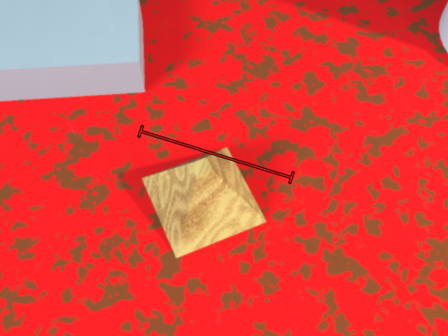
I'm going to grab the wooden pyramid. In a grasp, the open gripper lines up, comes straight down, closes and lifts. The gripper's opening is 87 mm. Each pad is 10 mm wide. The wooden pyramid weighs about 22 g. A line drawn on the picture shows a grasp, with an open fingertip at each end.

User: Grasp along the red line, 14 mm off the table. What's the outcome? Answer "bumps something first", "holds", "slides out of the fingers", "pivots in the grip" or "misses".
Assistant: slides out of the fingers
